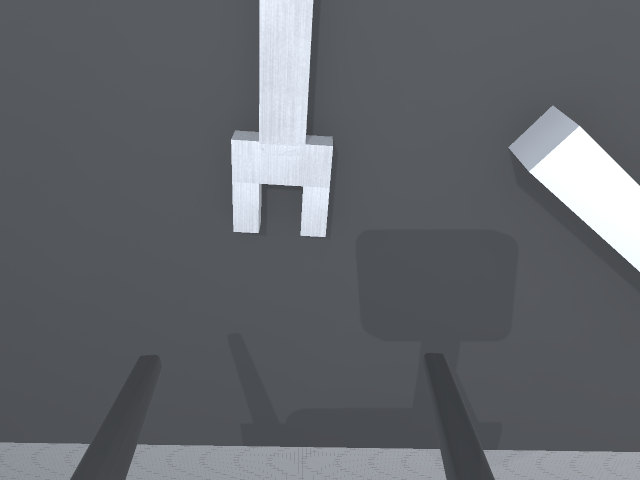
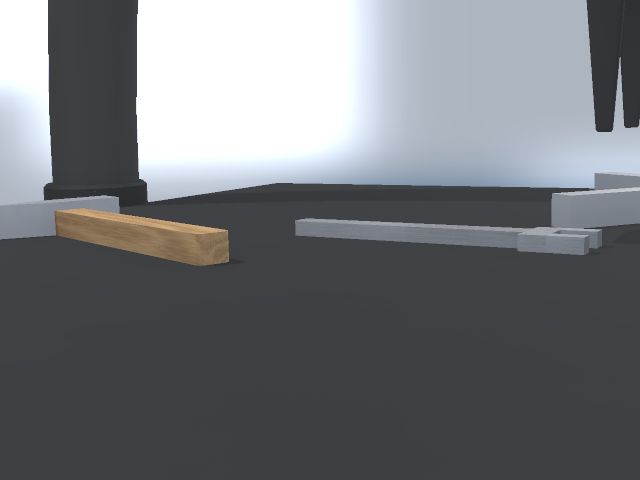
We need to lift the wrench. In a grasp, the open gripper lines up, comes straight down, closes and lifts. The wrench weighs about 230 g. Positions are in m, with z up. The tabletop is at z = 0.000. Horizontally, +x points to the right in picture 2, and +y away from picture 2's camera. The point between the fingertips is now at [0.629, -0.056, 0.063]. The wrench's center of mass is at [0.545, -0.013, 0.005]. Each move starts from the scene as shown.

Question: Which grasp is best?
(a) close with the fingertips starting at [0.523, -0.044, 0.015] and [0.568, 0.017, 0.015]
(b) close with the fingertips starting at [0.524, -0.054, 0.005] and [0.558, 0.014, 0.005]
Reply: (b)
